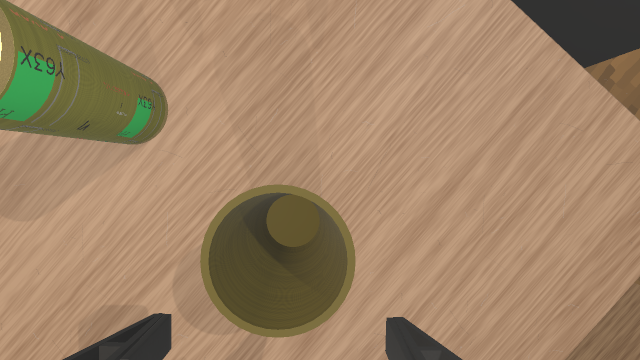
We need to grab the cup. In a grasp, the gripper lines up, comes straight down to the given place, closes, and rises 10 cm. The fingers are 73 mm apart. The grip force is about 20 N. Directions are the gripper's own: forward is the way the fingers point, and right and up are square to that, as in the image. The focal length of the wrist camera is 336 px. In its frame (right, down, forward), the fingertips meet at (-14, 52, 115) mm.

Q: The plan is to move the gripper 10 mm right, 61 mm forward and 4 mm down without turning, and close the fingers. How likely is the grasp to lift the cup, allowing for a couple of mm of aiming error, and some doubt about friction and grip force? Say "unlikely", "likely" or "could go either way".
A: unlikely

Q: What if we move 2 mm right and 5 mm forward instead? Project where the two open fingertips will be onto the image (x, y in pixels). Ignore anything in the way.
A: (183, 323) and (387, 326)

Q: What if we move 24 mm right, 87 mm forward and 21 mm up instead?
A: (274, 225) and (395, 227)

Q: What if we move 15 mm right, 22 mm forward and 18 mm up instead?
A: (232, 260) and (411, 264)

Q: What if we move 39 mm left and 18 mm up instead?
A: (55, 276) and (273, 280)

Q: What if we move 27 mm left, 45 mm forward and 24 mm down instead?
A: (154, 332) and (308, 334)

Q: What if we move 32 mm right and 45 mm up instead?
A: (268, 201) and (482, 206)

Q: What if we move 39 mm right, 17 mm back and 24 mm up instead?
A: (284, 281) and (532, 286)
